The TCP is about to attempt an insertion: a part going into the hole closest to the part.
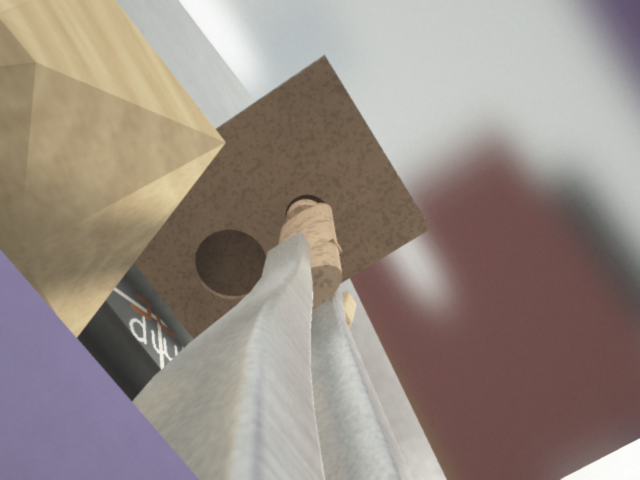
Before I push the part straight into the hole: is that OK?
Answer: Yes. It's lined up and straight, so push it straight in.
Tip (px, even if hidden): (306, 215)
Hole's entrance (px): (307, 216)
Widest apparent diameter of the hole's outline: 44 px
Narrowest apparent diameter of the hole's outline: 42 px
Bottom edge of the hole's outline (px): (307, 237)
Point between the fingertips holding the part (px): (304, 269)
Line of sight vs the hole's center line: 14°
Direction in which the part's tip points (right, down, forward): [-0.02, -0.29, 0.96]
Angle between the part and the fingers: 0°
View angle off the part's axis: 14°
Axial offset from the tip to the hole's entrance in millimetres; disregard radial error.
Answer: Can't tell exactly when looking along the axis: roughly 0 to 10 mm. A look from the side would settle it.
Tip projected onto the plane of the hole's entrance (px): (306, 215)
